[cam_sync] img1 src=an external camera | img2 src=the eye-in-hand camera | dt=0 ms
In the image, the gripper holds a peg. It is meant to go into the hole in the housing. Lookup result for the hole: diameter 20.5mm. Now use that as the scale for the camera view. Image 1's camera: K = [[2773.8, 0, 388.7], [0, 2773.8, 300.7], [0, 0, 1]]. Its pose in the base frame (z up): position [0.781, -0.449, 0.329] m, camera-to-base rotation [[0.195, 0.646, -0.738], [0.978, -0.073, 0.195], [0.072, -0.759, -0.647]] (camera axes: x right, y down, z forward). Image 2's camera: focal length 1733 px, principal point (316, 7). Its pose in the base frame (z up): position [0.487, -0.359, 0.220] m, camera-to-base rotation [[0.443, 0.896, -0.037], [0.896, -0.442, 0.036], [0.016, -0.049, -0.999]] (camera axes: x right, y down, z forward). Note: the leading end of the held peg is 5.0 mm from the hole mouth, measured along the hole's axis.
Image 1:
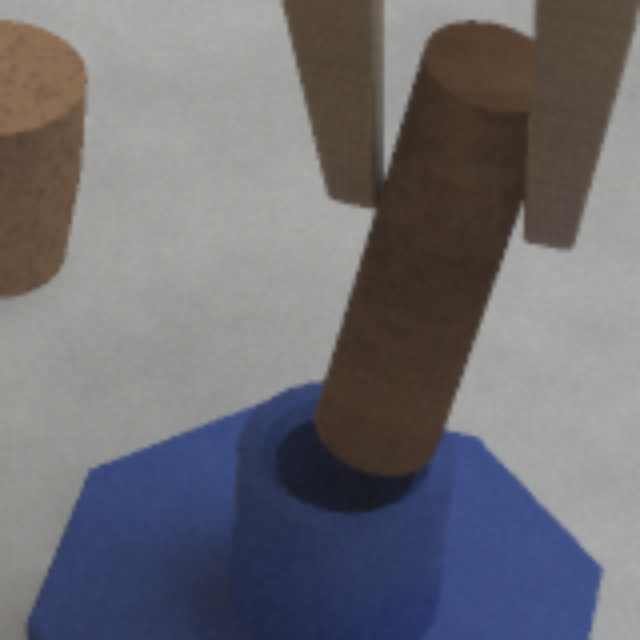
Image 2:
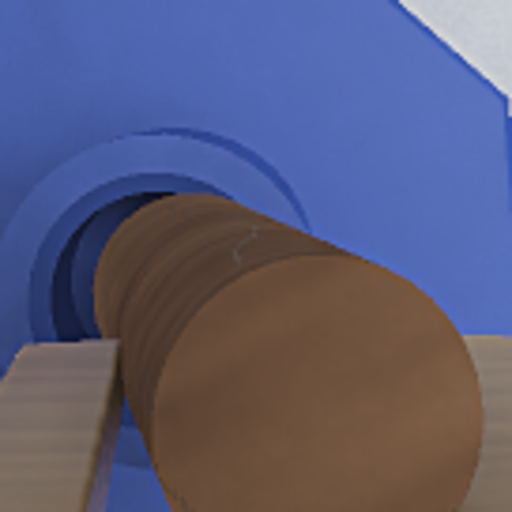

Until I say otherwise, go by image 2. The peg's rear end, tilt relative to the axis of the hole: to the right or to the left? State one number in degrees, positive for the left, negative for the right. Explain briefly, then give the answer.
Tip at (192, 292)
50 mm back along its center line: (273, 376)
If it were straight, that would be at (149, 383)
The difference has a component of 123.8 px to the right
At about 15.68 px/mm, that's 123.8 / 15.68 = 7.9 mm
Its rear end leans asin(7.9 / 50) = 9° that way, so its tip points to the left
=> -9
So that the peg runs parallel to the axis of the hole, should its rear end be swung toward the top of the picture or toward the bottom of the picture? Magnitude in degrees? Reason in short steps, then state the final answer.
Tip at (192, 292)
50 mm back along its center line: (273, 376)
If it were straight, that would be at (149, 383)
The difference has a component of 5.1 px toward the top of the picture
At about 15.82 px/mm, that's 5.1 / 15.82 = 0.3 mm
Its rear end leans asin(0.3 / 50) = 0° that way
=> 0°
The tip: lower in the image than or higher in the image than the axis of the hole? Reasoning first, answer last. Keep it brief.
Tip at (192, 292), hole at (155, 300)
Gap along the axis ≈ 5.0 mm
Pushed straight in, it lands at (195, 286)
Its miss has a component of 14.2 px toward the top of the picture
Scale that way ≈ 10.57 px/mm
Offset = 14.2 / 10.57 = 1.3 mm
=> Higher
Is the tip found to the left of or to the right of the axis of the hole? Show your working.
Tip at (192, 292), hole at (155, 300)
Gap along the axis ≈ 5.0 mm
Pushed straight in, it lands at (195, 286)
Its miss has a component of 40.2 px to the right
Scale that way ≈ 10.51 px/mm
Offset = 40.2 / 10.51 = 3.8 mm
=> Right
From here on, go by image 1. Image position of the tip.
(377, 428)
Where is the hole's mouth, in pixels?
(346, 453)
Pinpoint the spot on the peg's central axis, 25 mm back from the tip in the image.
(417, 302)
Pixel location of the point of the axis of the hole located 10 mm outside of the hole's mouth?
(351, 402)
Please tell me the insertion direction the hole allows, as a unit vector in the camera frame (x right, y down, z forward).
[-0.07, 0.76, 0.65]
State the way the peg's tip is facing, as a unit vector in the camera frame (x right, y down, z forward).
[-0.23, 0.72, 0.66]
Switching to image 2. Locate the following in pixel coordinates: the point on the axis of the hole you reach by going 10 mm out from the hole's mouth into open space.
(147, 314)
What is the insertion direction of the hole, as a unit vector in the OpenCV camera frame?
[-0.02, 0.05, 1.00]
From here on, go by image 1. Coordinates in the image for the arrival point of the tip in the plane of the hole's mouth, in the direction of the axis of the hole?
(374, 453)
